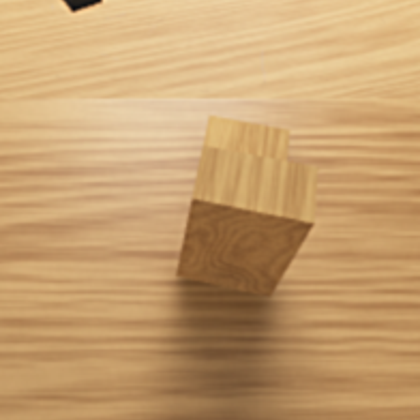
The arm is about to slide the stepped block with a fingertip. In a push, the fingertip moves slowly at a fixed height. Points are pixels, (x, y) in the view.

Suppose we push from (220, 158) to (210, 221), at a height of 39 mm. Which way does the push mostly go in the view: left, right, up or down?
down

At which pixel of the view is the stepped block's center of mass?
(239, 212)

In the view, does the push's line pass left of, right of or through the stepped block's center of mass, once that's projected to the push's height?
Left of it

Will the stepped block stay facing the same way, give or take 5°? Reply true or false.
false
